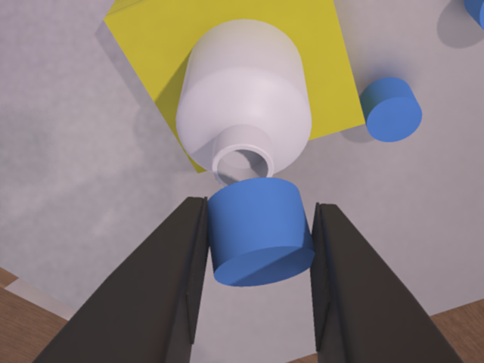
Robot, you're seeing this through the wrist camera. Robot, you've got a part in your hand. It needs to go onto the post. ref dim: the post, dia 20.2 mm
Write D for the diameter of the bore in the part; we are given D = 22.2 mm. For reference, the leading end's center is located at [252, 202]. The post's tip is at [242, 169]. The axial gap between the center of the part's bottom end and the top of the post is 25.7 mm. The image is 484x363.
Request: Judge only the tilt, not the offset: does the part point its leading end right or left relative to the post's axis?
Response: left

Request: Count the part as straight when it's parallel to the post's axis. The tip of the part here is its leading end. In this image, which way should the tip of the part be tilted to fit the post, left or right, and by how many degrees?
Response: Right, 11 degrees

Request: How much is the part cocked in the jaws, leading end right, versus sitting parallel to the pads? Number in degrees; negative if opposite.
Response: -13

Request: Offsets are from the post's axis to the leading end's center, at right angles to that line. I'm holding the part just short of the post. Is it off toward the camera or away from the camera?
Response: It's off toward the camera.

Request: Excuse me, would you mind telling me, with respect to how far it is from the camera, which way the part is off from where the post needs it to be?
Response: Too near the camera

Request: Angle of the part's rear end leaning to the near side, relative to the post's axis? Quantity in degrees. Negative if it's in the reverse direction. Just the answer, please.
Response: -17

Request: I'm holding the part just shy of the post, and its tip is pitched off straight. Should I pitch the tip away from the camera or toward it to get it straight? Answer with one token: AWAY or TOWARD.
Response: AWAY

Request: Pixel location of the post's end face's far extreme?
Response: [242, 191]

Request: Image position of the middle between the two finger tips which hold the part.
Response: [260, 225]

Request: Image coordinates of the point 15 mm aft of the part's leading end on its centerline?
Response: [263, 255]

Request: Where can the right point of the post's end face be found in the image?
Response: [272, 170]

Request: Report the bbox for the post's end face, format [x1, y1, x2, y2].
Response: [212, 145, 272, 191]

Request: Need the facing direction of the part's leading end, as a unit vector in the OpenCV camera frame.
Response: [-0.17, -0.84, 0.51]

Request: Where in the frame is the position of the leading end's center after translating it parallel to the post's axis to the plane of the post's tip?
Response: [252, 143]

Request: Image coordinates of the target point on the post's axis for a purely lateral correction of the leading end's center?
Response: [241, 229]
